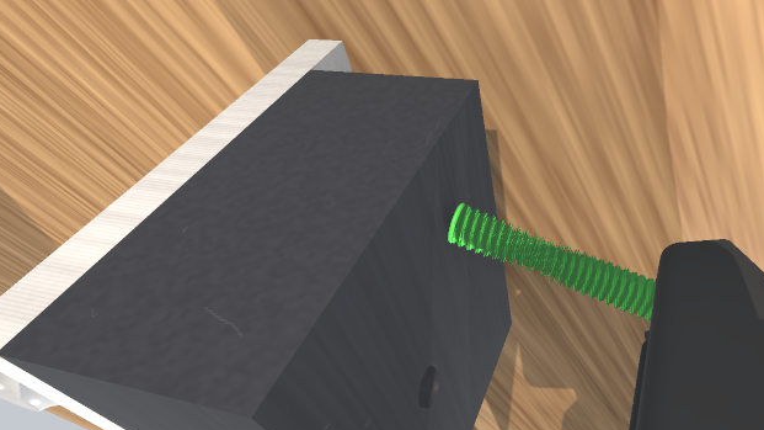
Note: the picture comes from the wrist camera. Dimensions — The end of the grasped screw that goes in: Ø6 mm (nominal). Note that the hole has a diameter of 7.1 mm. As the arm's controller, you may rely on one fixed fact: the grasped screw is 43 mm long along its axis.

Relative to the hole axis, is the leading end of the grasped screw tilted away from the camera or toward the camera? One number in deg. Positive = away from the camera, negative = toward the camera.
-15
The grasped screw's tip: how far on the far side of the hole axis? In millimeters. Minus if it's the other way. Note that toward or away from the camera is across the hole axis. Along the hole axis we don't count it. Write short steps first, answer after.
Leading end at (454, 222), hole at (429, 387)
Gap along the axis ≈ 1.0 mm
Pushed straight in, it lands at (448, 221)
Its miss has a component of 7.5 px toward the camera
Scale that way ≈ 2.74 px/mm
Offset = 7.5 / 2.74 = 2.7 mm
=> -2.7
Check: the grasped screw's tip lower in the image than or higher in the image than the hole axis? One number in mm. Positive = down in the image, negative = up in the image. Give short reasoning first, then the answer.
Leading end at (454, 222), hole at (429, 387)
Gap along the axis ≈ 1.0 mm
Pushed straight in, it lands at (448, 221)
Its miss has a component of 166.3 px up in the image
Scale that way ≈ 6.85 px/mm
Offset = 166.3 / 6.85 = 24.3 mm
=> -24.3
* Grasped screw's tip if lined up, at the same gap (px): (435, 388)
